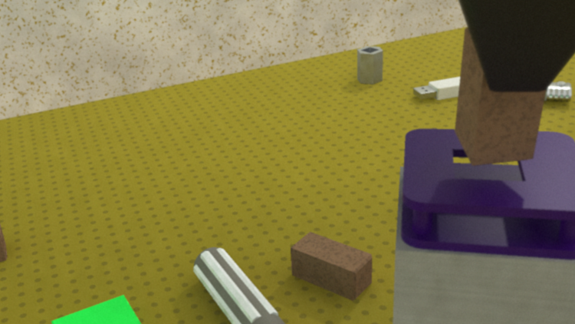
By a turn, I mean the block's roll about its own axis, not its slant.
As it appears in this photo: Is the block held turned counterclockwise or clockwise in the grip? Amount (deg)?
counterclockwise, 15 deg
